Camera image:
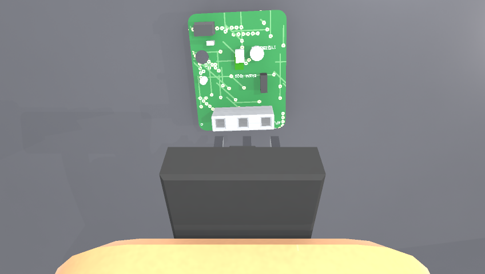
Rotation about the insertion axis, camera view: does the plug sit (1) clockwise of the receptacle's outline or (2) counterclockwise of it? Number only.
1
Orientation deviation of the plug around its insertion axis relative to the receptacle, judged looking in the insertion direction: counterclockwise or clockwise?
clockwise
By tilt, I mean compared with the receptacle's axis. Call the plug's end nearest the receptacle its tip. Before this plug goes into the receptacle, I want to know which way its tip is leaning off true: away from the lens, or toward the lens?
Toward the lens
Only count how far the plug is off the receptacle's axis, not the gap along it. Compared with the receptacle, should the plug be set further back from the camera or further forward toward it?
Further back
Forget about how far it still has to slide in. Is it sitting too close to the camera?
Yes
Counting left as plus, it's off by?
-2.2 mm
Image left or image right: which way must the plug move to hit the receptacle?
Image left
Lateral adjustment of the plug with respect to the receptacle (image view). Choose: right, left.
Left
